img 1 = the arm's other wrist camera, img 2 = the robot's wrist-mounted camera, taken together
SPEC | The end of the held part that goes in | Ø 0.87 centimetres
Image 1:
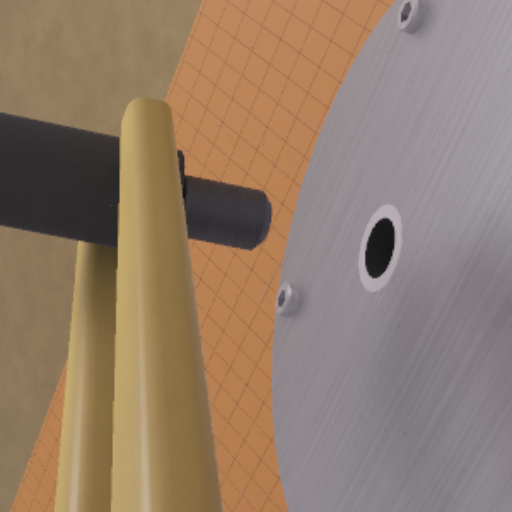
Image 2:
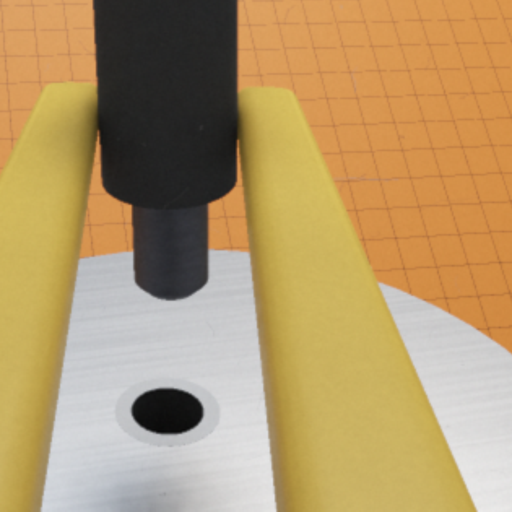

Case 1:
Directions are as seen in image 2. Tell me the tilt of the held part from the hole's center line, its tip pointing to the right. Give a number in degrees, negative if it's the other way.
2.4
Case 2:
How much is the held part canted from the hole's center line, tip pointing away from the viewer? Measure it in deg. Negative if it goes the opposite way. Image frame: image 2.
-1.3
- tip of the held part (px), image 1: (264, 222)
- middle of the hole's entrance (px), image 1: (379, 248)
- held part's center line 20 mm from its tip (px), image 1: (127, 194)
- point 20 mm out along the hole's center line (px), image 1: (251, 219)
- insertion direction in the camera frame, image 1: [0.96, 0.21, 0.20]
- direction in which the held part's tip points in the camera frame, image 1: [0.97, 0.19, 0.15]
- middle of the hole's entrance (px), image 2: (167, 410)
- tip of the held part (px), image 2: (171, 286)
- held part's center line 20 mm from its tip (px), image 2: (168, 128)
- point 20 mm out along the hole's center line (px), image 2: (171, 271)
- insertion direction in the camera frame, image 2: [-0.01, 0.91, 0.42]
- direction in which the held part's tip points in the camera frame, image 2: [0.03, 0.92, 0.40]
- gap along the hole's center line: 18 mm
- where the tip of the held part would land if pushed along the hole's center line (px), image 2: (168, 410)
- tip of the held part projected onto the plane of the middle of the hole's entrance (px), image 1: (380, 247)
